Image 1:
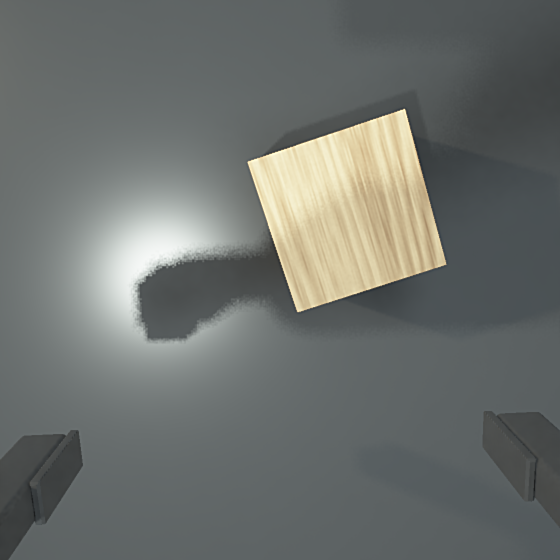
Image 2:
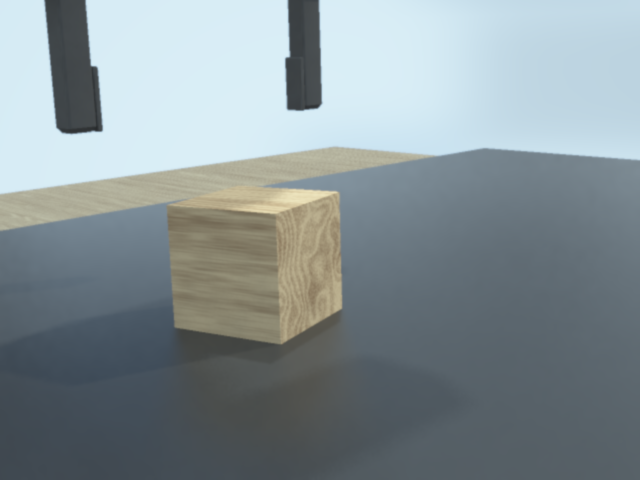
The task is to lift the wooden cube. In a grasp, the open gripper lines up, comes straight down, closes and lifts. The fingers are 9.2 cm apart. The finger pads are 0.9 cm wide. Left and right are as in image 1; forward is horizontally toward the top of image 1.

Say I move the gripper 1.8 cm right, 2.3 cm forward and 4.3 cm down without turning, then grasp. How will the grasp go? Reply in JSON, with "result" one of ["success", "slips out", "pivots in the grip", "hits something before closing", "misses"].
{"result": "slips out"}

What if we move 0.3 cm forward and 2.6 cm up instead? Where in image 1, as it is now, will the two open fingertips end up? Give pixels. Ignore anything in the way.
(30, 503) and (539, 479)

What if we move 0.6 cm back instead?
(83, 470) and (480, 452)

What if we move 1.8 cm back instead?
(87, 516) and (476, 498)

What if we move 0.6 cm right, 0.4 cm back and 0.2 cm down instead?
(114, 458) and (503, 439)

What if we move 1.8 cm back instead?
(87, 517) and (476, 498)

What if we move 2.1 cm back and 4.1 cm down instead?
(133, 442) and (425, 428)

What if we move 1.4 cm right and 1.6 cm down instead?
(157, 415) and (511, 399)

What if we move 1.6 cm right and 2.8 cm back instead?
(158, 554) and (539, 536)
